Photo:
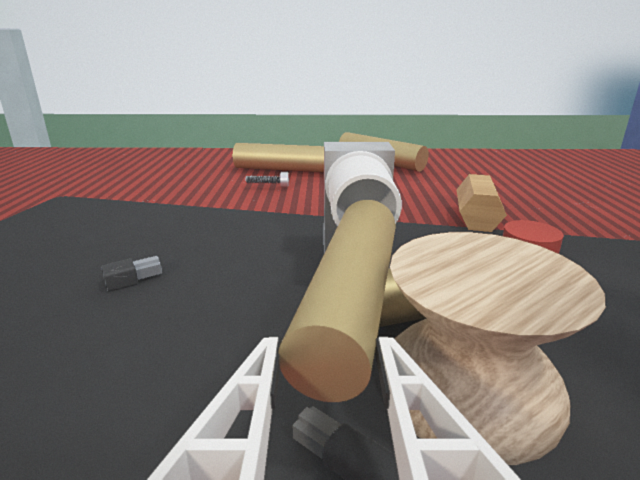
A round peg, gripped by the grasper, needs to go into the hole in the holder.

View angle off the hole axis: 22°
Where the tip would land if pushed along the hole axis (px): (366, 218)
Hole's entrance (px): (366, 207)
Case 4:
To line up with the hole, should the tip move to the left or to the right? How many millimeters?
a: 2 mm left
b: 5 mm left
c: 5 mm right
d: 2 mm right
d
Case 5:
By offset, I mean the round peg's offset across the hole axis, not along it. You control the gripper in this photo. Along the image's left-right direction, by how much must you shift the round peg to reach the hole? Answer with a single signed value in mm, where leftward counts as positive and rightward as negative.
-2 mm
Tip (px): (368, 225)
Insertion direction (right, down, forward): [-0.02, -0.41, 0.91]
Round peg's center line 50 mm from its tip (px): (354, 269)
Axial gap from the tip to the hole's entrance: 10 mm
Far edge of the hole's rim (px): (374, 233)
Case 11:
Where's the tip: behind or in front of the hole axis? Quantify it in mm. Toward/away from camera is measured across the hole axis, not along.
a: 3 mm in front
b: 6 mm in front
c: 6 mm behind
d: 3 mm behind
c
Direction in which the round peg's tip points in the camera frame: [0.22, -0.39, 0.89]
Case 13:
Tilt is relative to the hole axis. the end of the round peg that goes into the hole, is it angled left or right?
right
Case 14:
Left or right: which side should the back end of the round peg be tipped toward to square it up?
Right
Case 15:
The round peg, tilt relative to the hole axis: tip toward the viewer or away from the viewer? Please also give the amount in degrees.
Away, 5°
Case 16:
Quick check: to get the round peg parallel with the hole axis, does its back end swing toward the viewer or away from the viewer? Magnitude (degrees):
Away, 5°
